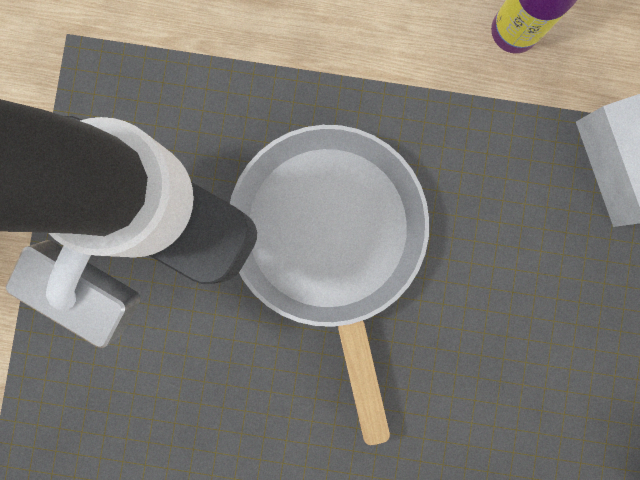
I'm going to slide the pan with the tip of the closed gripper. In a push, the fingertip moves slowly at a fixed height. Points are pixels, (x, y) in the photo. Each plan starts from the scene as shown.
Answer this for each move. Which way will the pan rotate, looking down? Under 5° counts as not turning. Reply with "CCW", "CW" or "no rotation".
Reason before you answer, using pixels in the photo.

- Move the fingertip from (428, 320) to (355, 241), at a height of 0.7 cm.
Center of mass: (329, 234)
Looking along the push, its line passes 1.2 cm right of the center of mass.
Pushing on the right turns it counterclockwise.
Answer: CCW

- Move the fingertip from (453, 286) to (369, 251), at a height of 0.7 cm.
Center of mass: (329, 234)
The line of the push goes through the center of mass.
That leaves almost no lever to turn it.
Answer: no rotation

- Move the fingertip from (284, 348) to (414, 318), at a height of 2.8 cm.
Center of mass: (329, 234)
Looking along the push, its line passes 8.6 cm right of the center of mass.
Pushing on the right turns it counterclockwise.
Answer: CCW

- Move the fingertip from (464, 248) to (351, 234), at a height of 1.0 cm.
Center of mass: (329, 234)
Looking along the push, its line passes 0.2 cm right of the center of mass.
That leaves almost no lever to turn it.
Answer: no rotation
